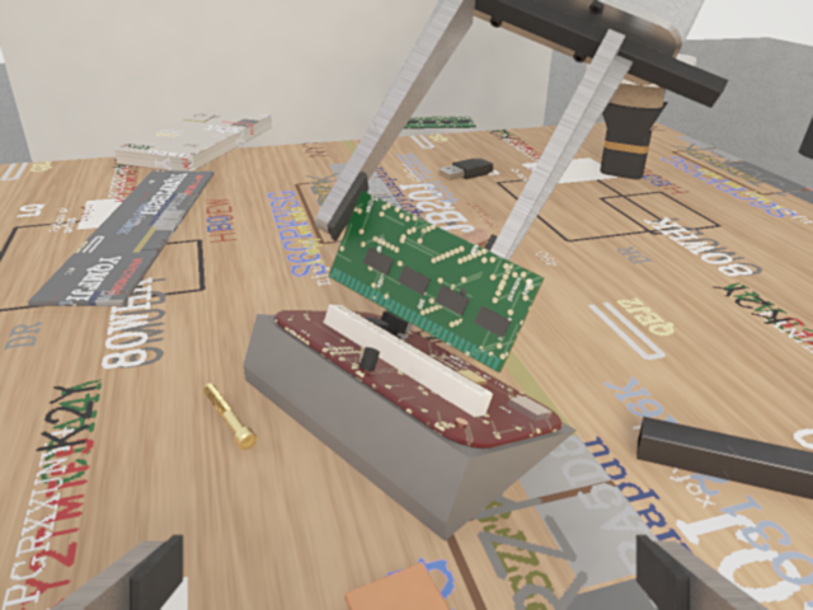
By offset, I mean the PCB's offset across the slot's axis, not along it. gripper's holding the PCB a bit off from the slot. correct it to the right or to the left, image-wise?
to the right
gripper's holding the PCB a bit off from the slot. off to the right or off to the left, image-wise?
to the left
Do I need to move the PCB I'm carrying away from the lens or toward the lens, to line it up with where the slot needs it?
I need to move it away from the lens.
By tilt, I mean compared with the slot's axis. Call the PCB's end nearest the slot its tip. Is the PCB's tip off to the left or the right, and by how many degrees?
The left, 5°
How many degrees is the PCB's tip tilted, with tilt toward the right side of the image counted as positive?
-5°
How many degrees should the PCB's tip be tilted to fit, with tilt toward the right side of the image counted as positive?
5°
